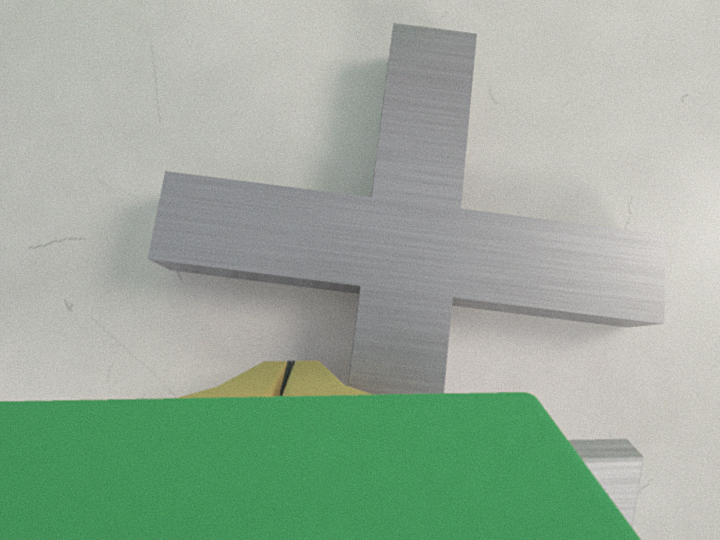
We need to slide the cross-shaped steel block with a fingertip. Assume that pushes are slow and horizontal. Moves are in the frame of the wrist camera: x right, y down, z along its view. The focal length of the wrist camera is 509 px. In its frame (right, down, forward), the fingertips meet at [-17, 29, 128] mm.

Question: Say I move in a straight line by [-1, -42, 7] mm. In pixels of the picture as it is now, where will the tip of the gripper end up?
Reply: [293, 221]

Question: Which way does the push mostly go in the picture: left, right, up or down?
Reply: up

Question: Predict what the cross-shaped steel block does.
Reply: It slides, and turns clockwise by about 15° (seen from above).

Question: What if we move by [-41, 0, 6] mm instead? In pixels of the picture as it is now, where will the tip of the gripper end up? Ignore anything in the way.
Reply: [140, 379]
